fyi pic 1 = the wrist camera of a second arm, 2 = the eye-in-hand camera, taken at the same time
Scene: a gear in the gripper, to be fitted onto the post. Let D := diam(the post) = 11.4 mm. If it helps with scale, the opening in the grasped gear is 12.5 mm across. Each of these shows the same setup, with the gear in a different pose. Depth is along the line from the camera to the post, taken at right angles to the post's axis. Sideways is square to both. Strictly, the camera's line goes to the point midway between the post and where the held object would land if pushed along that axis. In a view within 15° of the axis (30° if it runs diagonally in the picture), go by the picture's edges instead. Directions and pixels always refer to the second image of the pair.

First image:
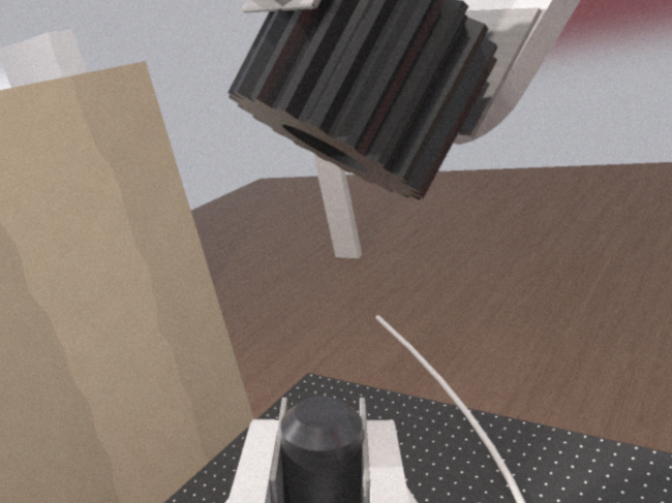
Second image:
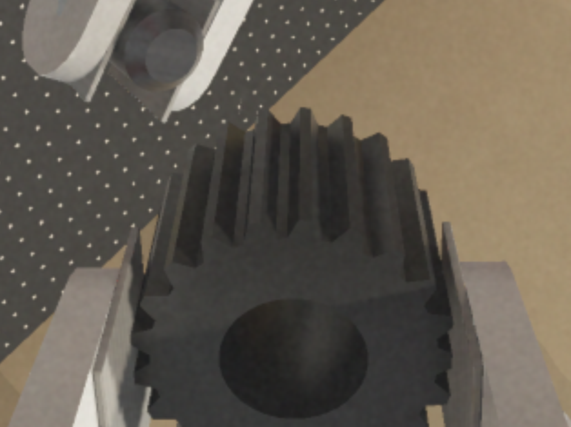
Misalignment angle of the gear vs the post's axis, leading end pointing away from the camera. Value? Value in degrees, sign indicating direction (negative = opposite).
22.8

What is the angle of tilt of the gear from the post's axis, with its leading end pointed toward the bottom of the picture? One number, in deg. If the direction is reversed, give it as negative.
-25.0

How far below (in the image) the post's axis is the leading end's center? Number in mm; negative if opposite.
6

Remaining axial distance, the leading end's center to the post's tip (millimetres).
35 mm

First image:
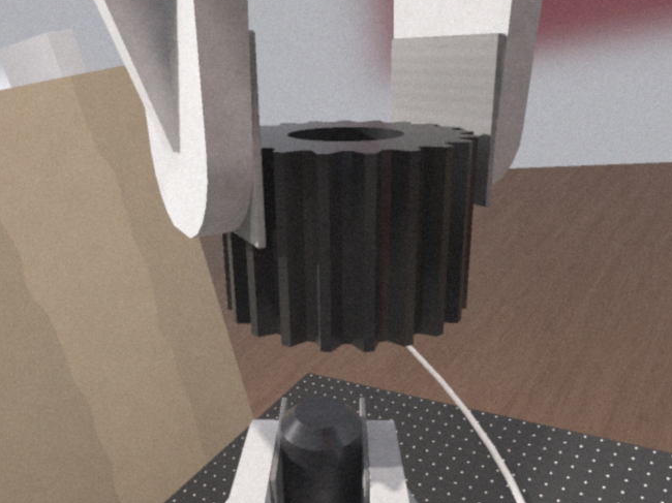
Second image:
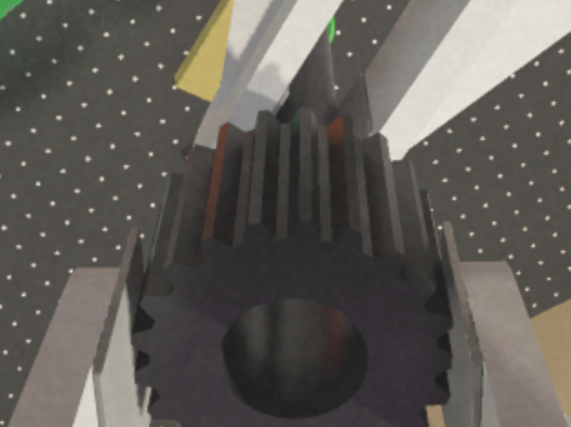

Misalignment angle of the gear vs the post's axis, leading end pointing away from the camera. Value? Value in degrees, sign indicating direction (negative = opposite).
-2.1

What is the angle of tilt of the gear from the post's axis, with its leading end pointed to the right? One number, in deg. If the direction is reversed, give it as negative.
0.9

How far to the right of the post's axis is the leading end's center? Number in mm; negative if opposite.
0

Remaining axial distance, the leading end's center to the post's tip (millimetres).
20 mm

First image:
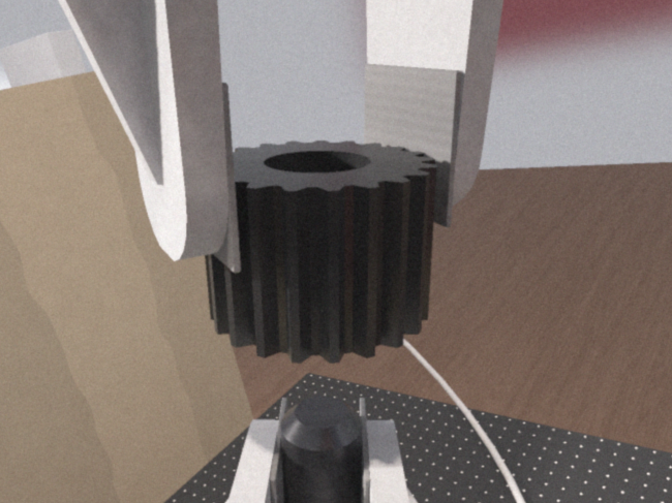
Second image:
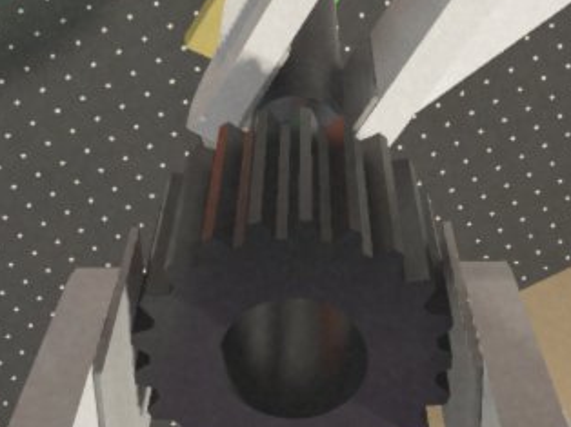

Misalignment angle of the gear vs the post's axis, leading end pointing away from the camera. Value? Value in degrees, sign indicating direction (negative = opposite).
0.0

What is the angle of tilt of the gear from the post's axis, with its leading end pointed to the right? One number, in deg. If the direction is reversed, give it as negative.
0.0

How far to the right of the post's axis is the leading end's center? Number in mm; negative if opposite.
0

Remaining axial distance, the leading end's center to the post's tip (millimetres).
16 mm
